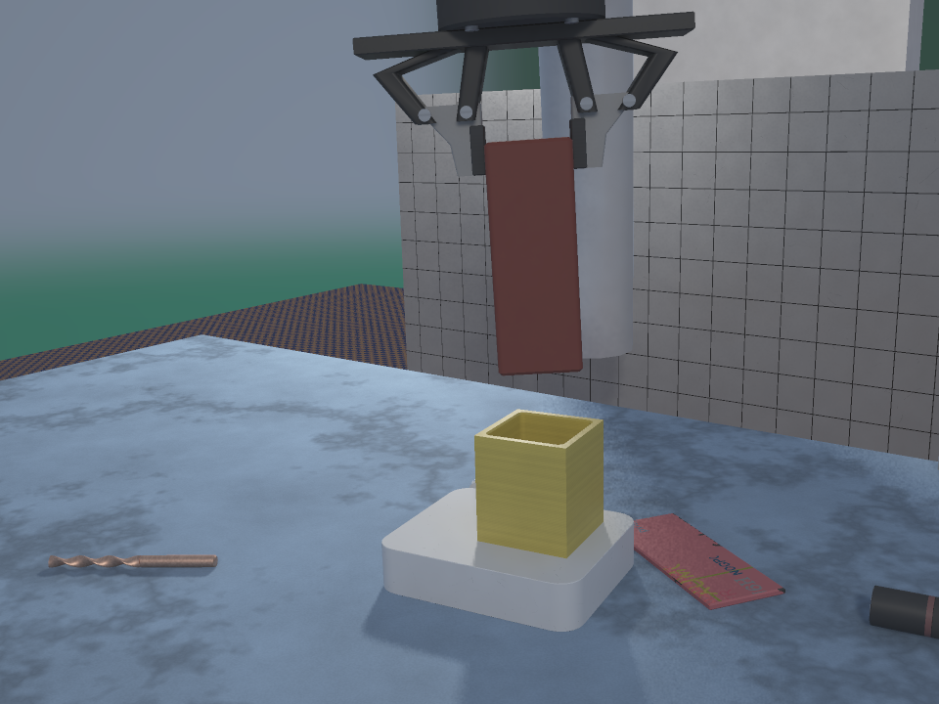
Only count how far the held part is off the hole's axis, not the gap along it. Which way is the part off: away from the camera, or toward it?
toward

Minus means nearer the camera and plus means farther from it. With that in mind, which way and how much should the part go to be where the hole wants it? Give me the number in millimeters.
+2.5 mm

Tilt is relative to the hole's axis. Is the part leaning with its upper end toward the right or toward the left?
Its upper end is leaning toward the left.

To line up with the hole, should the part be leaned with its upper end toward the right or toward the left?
Its upper end should be leaned toward the right.

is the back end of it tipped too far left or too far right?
left
